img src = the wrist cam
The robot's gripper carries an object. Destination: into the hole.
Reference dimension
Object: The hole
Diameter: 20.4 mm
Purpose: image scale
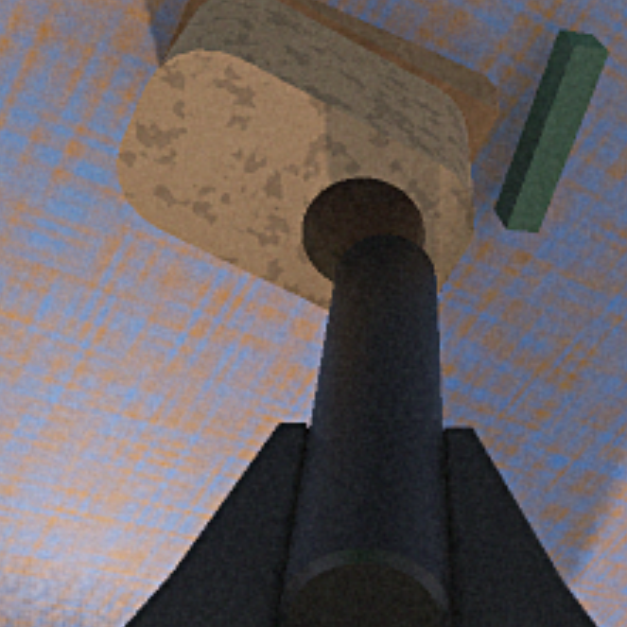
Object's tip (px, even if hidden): (385, 279)
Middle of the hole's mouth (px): (363, 235)
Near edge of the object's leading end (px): (389, 237)
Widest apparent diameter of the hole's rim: 124 px
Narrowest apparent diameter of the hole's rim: 112 px
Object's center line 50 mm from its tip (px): (376, 433)
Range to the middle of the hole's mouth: 18.5 cm
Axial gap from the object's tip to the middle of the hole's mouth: 0.7 mm
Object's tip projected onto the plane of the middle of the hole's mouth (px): (386, 277)
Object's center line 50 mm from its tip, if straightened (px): (374, 458)

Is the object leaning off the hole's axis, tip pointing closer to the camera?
No

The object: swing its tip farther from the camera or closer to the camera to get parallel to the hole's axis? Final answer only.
Closer

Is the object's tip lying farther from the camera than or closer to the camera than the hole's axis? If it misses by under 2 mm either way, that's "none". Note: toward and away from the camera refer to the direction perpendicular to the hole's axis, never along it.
Farther

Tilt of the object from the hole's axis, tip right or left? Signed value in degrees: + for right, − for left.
0

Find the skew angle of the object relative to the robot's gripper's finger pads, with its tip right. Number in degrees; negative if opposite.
-1
